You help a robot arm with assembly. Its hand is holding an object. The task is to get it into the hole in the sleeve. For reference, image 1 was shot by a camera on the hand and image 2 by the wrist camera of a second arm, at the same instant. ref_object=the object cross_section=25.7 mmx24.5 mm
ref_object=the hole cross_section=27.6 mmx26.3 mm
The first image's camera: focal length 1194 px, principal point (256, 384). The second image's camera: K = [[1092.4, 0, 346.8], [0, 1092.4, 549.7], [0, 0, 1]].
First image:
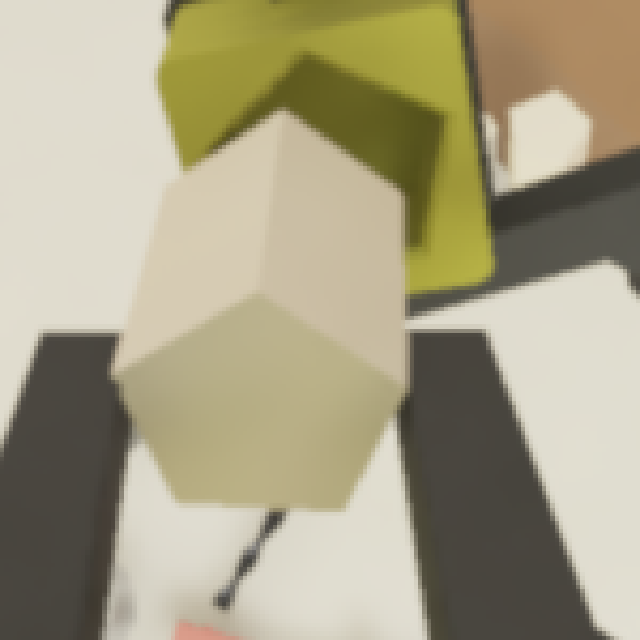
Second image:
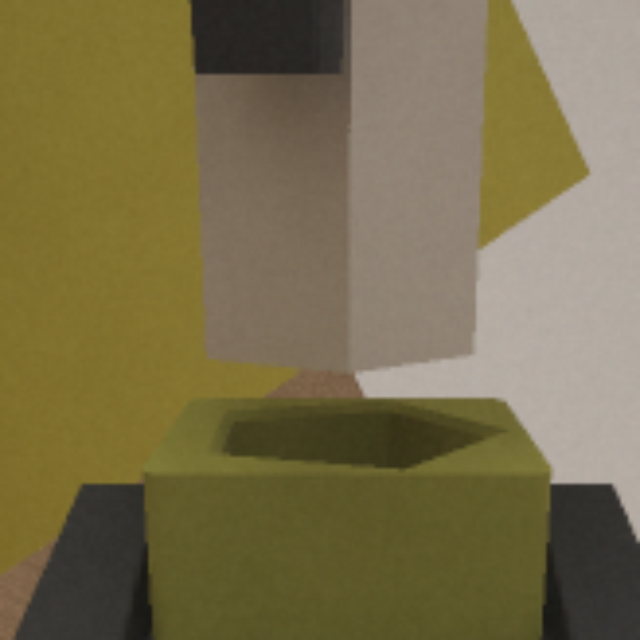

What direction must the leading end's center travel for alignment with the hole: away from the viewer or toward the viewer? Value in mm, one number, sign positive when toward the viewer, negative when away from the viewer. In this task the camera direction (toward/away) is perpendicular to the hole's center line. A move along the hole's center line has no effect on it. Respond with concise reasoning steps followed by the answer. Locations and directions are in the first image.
The first image: leading end at (282, 223), hole at (330, 177)
The second image: leading end at (338, 350), hole at (347, 430)
Let g be the gap along the axis, d the offset away from the first image's camera, and s the offset to the right in the first image
s ≈ -4.9 mm
In the first image it looks 5.3 mm out along the axis: 0.47 g + 0.88 d + 0.03 s = 5.3
In the second image it looks 7.9 mm out along the axis: 0.98 g + 0.06 d - 0.21 s = 7.9
Solving: g = 6.9 mm, d = 2.5 mm
Answer: 2.5

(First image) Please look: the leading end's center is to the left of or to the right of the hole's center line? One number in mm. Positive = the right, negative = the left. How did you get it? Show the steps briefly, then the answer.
Leading end at (282, 223), hole at (330, 177)
Gap along the axis ≈ 6.9 mm
Pushed straight in, it lands at (286, 192)
Its miss has a component of 42.6 px to the left
Scale that way ≈ 8.74 px/mm
Offset = 42.6 / 8.74 = 4.9 mm
Answer: -4.9

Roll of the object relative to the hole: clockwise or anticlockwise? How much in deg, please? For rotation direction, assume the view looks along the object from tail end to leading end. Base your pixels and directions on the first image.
13° clockwise

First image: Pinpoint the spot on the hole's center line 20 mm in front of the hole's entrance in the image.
(324, 272)

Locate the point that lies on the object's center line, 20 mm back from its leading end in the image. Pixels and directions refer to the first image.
(269, 327)

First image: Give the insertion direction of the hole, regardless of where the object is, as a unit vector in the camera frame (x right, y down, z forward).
[0.08, -0.62, 0.78]

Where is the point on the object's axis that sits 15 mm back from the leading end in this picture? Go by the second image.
(337, 191)

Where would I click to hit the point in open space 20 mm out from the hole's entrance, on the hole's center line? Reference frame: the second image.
(347, 214)

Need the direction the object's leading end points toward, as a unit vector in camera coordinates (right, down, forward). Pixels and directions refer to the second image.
[0.00, 0.95, 0.32]

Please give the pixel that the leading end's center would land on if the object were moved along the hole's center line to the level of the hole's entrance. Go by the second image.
(338, 418)

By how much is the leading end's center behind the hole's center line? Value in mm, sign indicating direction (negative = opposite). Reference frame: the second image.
5.4

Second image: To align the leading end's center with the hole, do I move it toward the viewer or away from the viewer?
Toward
